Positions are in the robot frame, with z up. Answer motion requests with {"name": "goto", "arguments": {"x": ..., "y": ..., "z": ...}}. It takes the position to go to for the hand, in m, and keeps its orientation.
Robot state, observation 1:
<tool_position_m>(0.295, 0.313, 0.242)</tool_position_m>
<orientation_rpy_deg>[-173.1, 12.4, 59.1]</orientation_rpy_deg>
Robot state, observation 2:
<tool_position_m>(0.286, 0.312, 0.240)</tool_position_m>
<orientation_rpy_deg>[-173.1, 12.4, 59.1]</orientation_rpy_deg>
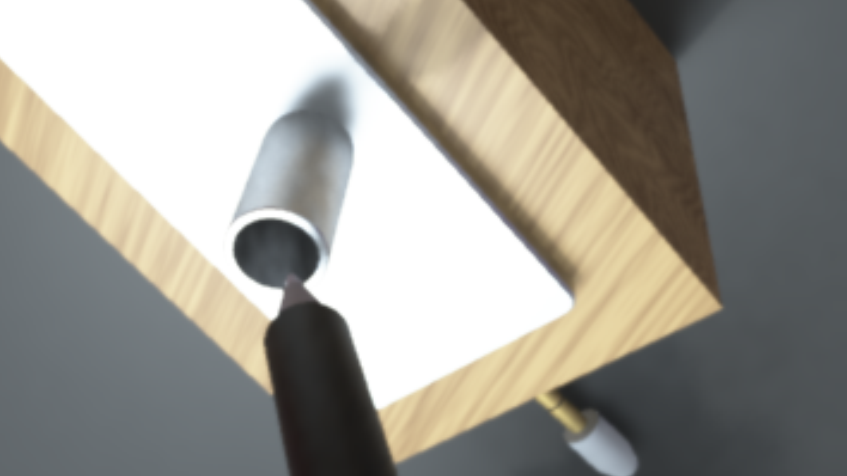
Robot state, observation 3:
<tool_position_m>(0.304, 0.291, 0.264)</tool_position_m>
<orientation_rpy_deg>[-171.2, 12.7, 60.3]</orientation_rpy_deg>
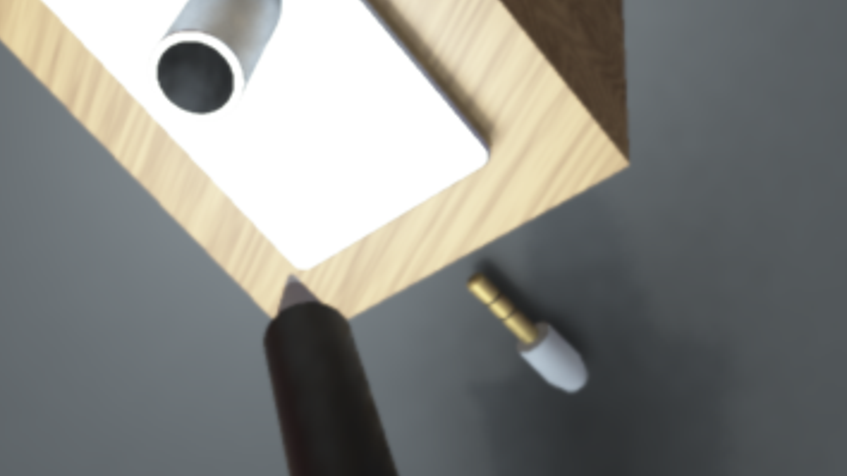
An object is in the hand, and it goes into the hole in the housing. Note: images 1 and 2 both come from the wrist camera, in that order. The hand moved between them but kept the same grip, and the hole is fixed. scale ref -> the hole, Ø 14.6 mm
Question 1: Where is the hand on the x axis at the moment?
0.304 m

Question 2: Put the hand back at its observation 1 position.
{"name": "goto", "arguments": {"x": 0.295, "y": 0.313, "z": 0.242}}

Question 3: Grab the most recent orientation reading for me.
[-171.2, 12.7, 60.3]

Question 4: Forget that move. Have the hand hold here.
{"name": "goto", "arguments": {"x": 0.304, "y": 0.291, "z": 0.264}}
